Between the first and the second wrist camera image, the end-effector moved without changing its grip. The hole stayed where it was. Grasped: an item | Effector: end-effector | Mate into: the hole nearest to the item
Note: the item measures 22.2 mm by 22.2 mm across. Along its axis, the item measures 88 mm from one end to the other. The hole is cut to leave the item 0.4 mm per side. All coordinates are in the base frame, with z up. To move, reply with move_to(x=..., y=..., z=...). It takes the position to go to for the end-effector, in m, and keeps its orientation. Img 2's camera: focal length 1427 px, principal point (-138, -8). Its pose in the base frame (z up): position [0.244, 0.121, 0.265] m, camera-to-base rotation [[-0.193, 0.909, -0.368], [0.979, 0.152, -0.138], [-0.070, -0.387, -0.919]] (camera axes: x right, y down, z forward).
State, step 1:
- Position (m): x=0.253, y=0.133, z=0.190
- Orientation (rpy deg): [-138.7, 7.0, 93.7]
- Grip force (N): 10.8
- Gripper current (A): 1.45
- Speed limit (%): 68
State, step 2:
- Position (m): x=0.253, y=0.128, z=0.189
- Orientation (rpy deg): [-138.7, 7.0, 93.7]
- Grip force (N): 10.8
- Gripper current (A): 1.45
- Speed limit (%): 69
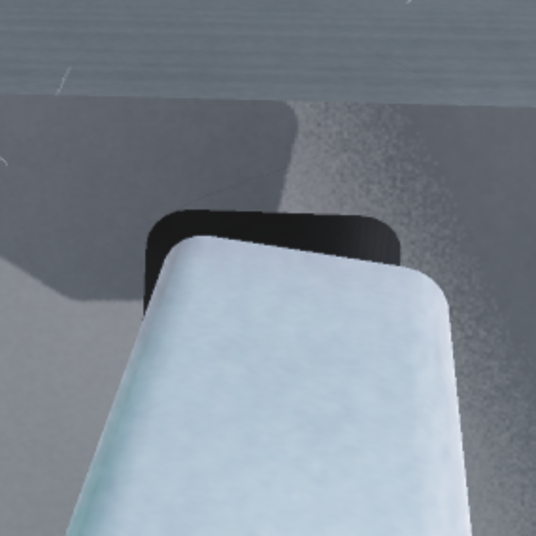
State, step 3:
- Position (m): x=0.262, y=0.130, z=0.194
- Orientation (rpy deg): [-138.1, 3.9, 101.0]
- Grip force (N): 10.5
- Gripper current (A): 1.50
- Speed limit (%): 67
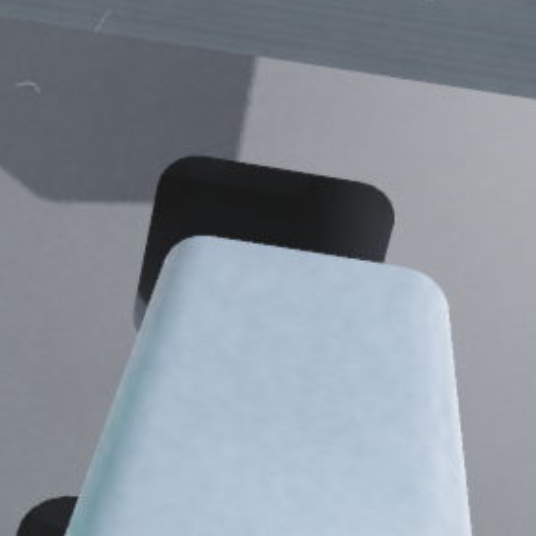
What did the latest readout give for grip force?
10.5 N
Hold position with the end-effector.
move_to(x=0.262, y=0.130, z=0.194)
